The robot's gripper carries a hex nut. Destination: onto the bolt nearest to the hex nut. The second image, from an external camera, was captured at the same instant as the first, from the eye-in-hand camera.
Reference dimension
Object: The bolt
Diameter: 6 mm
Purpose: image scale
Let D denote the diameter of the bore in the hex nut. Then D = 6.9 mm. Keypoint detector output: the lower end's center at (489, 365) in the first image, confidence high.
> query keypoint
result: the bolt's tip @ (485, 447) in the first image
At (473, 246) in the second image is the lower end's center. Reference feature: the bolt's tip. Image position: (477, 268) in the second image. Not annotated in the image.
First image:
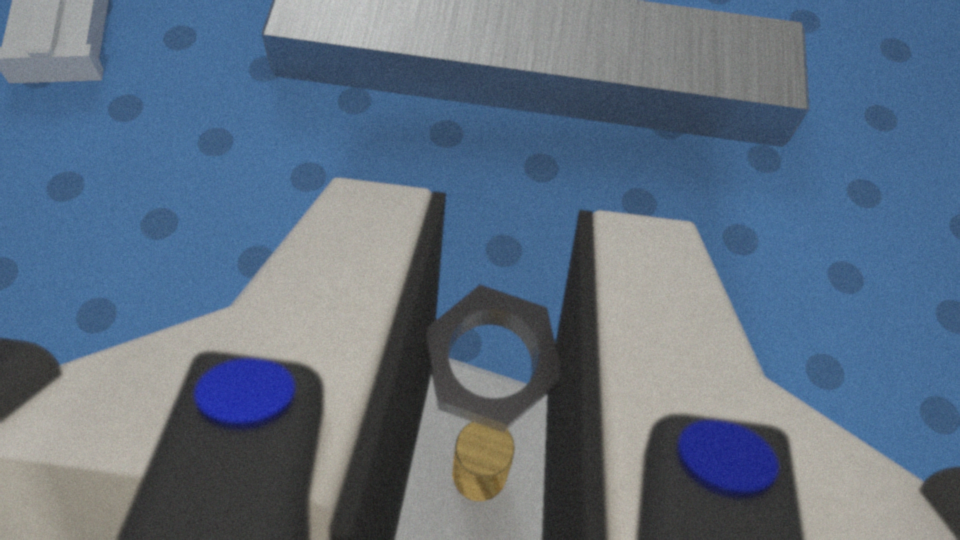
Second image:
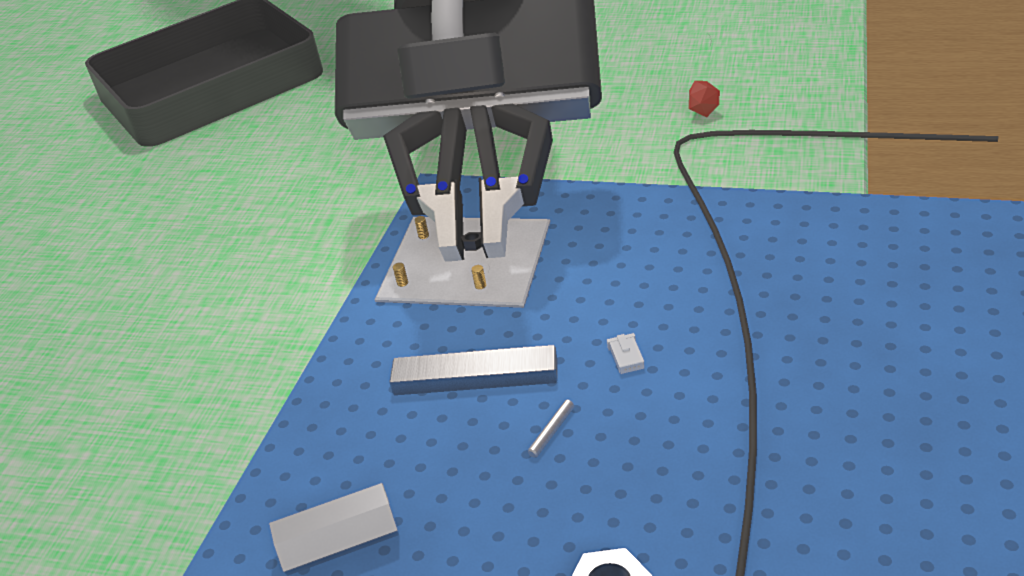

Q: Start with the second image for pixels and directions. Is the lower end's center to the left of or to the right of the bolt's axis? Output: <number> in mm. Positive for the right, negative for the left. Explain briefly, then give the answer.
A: Lower end at (473, 246), bolt at (477, 268)
Gap along the axis ≈ 15.1 mm
Pushed straight on, it lands at (478, 271)
Its miss has a component of 0.8 px to the right
Scale that way ≈ 2.09 px/mm
Offset = 0.8 / 2.09 = 0.4 mm
Final answer: 0.4

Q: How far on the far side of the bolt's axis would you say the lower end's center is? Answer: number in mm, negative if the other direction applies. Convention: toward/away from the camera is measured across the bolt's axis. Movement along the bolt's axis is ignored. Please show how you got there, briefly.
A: The second image: lower end at (473, 246), bolt at (477, 268)
The first image: lower end at (489, 365), bolt at (485, 447)
Let g be the gap along the axis, d the offset away from the second image's camera, and s the offset to the right in the second image
s ≈ 0.4 mm
In the second image it looks 10.4 mm out along the axis: 0.79 g + 0.61 d = 10.4
In the first image it looks 6.5 mm out along the axis: 0.27 g - 0.93 d - 0.23 s = 6.5
Solving: g = 15.2 mm, d = -2.7 mm
Final answer: -2.7

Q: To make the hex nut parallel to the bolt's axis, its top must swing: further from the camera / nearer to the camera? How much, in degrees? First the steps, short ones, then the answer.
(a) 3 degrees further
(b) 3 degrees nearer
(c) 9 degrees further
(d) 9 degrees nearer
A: If it were straight, the hex nut would be seen about 54° from end-on
It's seen about 63° from end-on
Its top leans 63 - 54 = 9° further from the camera, so its lower end points nearer to the camera
Final answer: d

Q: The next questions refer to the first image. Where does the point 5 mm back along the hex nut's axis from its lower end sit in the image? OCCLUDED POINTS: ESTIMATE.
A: (493, 353)

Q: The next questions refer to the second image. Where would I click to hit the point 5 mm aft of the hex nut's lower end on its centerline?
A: (471, 236)

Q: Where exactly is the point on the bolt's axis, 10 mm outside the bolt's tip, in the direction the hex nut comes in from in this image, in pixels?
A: (473, 251)

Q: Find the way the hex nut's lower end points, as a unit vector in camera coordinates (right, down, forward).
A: [0.15, 0.86, 0.49]

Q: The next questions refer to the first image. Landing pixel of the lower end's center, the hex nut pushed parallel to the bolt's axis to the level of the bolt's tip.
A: (480, 421)
